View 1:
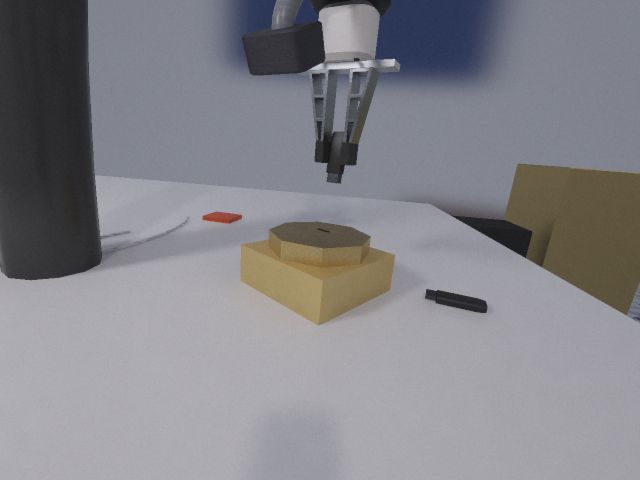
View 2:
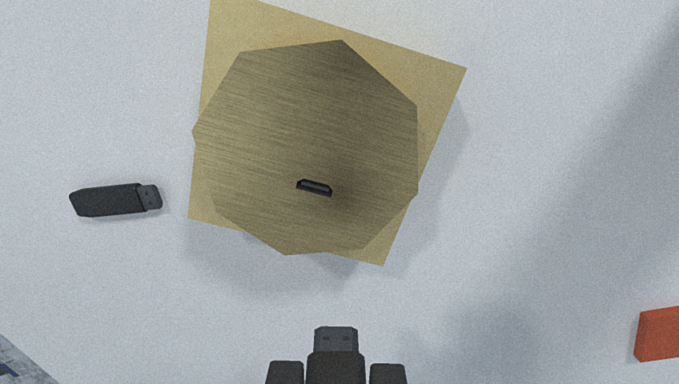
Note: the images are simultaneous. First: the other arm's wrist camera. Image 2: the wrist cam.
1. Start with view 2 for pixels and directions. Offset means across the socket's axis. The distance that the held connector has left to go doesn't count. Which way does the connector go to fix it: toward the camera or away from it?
Toward the camera, 31.8 mm.
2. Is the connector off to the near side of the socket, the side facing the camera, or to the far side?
far
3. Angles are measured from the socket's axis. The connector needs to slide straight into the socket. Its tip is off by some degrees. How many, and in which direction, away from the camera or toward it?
10.7 degrees, toward the camera.
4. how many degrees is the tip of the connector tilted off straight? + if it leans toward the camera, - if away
+10.7°
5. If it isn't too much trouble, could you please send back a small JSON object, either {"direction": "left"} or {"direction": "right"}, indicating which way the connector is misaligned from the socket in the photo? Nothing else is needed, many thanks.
{"direction": "right"}
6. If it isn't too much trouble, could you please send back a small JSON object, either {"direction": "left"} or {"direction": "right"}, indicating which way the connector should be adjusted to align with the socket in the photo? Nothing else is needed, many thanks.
{"direction": "left"}
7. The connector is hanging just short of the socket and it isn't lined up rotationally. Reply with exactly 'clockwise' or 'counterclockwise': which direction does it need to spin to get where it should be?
clockwise
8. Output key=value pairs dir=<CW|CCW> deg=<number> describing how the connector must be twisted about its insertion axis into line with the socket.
dir=CW deg=14.9
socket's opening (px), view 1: (323, 230)
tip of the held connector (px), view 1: (333, 182)
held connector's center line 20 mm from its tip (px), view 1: (336, 161)
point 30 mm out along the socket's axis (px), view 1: (326, 197)
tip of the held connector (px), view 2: (336, 329)
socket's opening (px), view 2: (314, 187)
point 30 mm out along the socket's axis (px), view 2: (306, 226)
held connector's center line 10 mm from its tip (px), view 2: (335, 360)
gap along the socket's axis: 39.6 mm
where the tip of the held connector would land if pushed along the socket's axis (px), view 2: (338, 256)
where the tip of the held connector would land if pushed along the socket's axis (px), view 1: (329, 222)
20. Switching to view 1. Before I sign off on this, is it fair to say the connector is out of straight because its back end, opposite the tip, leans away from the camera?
Yes
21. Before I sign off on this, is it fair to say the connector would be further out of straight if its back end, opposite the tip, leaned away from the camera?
Yes
